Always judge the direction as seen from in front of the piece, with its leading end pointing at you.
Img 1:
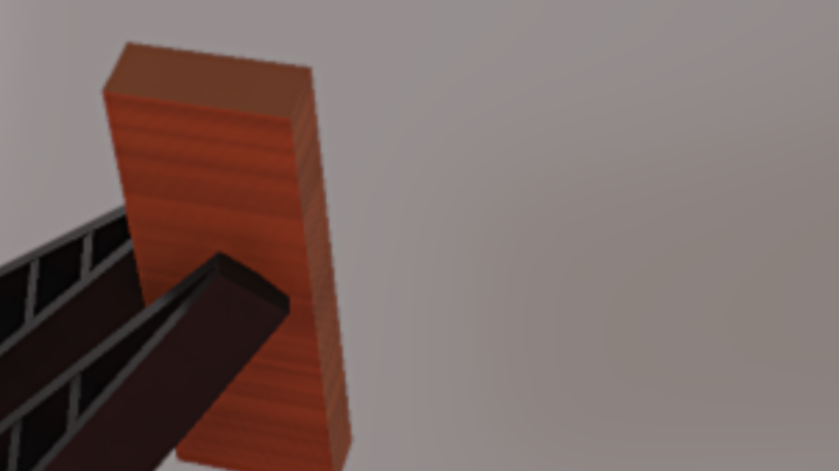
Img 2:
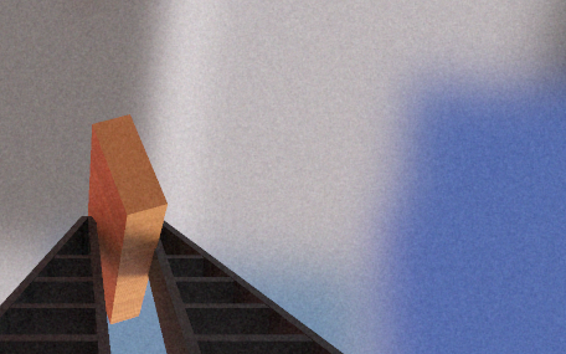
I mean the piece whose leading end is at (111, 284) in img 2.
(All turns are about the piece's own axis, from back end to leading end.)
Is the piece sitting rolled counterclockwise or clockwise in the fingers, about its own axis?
Clockwise
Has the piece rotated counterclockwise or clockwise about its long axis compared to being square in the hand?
Clockwise
